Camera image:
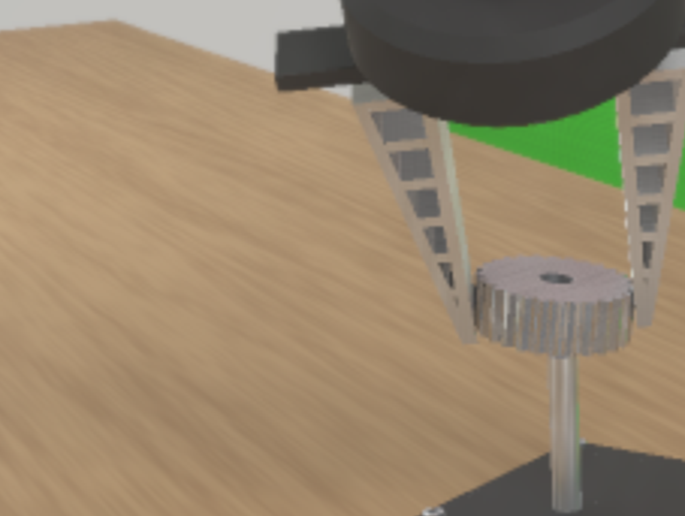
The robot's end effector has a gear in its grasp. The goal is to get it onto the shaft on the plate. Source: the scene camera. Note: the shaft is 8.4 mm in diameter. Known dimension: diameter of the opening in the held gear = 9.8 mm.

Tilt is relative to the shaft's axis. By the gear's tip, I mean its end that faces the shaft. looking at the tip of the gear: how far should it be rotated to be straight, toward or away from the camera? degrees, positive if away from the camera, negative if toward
-3°
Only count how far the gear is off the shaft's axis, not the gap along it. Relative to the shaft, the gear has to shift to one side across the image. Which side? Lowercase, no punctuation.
right
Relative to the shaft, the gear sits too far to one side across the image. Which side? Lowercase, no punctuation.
left
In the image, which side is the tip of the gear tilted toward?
Left
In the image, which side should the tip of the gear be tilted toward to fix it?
Right
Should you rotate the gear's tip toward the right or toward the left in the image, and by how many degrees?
Toward the right, 8°
